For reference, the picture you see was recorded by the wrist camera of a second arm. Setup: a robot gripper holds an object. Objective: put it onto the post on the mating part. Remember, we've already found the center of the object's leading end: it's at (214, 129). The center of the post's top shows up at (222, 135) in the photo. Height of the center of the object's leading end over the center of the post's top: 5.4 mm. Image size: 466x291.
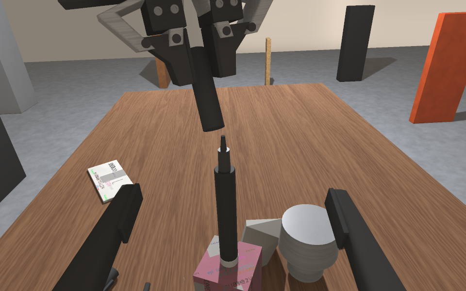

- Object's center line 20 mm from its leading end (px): (206, 96)
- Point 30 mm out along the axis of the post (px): (220, 86)
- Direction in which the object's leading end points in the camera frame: [0.24, 0.97, -0.08]
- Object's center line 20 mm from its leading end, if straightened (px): (211, 95)
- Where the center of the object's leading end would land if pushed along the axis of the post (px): (214, 137)
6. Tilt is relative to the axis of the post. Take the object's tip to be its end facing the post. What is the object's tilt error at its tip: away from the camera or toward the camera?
The tip is off by 34° toward the camera.
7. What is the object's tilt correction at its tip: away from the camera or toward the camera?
The tip needs 34° away from the camera.
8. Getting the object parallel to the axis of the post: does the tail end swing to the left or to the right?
Right
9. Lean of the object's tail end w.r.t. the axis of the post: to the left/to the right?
Left
